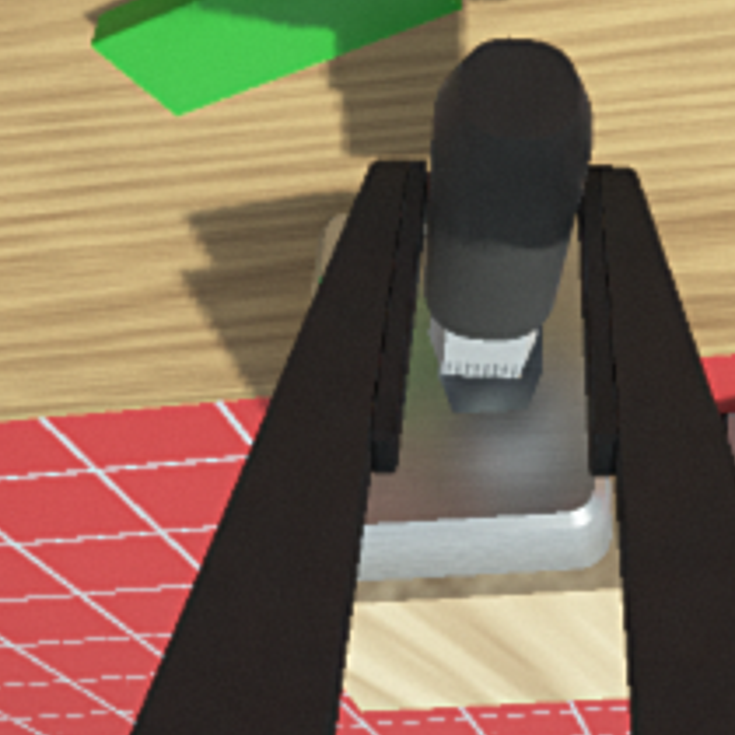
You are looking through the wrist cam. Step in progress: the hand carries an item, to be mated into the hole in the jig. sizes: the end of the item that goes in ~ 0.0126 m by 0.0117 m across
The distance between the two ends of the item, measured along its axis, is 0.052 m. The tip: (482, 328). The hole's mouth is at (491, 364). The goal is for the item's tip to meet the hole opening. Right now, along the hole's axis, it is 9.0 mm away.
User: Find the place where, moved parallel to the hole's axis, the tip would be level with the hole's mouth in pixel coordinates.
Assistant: (492, 363)

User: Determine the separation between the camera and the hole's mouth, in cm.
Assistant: 15.7 cm

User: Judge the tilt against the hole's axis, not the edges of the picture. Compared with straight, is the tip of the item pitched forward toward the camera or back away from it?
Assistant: The tip is pitched back away from the camera.

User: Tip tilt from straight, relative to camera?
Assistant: 8° away from the camera.

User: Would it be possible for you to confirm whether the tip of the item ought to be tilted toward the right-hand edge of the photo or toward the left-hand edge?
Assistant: It ought to be tilted toward the right-hand edge.

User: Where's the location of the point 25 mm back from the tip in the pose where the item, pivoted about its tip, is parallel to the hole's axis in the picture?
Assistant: (451, 213)

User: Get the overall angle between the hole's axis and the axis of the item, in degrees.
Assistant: 12
